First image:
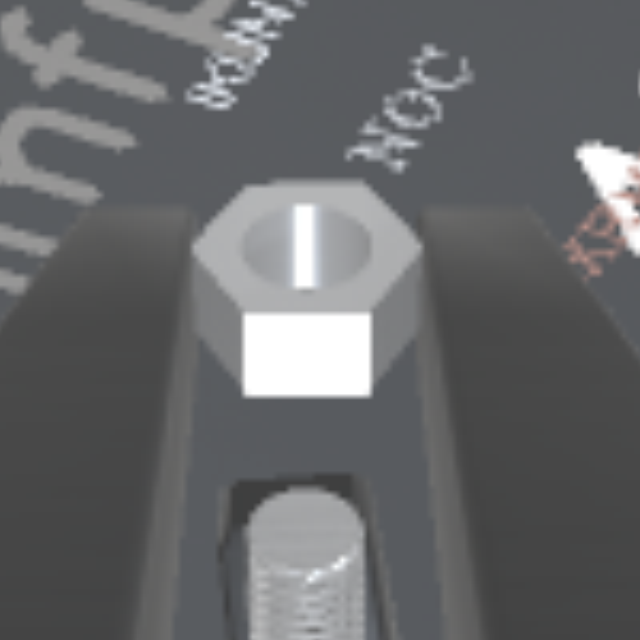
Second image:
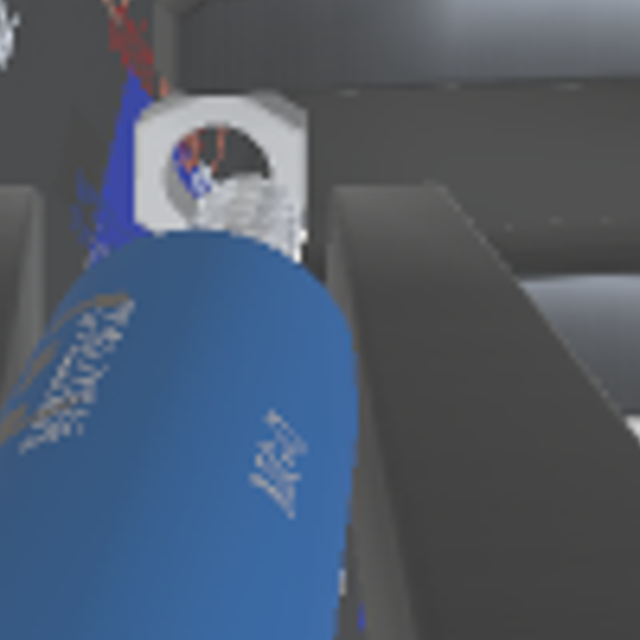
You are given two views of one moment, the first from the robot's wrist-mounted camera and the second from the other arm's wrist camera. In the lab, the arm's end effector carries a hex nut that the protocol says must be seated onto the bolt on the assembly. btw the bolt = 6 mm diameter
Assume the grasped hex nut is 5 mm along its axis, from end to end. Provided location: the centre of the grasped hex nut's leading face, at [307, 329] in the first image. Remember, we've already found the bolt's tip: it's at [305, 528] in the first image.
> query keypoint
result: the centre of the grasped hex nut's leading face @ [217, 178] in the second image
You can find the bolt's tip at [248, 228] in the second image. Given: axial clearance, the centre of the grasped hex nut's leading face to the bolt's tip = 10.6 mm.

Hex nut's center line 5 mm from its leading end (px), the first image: [306, 248]
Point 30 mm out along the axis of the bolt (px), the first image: [302, 24]
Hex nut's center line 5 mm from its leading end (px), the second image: [226, 156]
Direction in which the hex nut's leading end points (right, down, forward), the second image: [-0.08, 0.15, -0.98]
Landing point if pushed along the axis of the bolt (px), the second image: [198, 229]
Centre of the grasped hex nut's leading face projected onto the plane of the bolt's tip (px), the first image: [307, 490]
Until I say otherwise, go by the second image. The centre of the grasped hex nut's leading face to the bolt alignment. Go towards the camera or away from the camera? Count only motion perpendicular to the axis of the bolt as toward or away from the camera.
Towards
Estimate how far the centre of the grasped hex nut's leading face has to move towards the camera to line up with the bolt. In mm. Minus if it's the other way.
0.9
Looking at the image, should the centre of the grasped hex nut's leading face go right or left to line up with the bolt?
Right
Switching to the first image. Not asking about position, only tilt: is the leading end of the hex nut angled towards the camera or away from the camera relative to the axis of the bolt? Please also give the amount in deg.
0°
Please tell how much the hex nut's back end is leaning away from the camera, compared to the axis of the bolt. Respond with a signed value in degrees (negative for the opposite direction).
0
